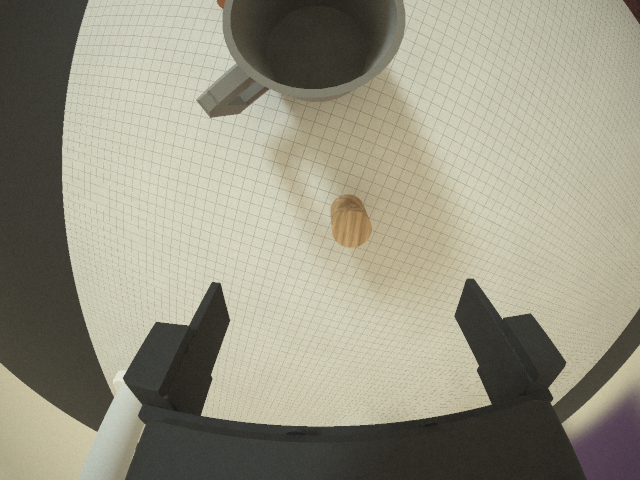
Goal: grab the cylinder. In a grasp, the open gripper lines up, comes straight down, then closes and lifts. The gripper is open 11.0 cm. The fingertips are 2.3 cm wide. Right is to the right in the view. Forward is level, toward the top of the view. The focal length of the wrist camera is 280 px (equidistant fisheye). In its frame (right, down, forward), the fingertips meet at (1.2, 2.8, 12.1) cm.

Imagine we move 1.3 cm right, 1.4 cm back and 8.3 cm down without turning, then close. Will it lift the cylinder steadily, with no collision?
No
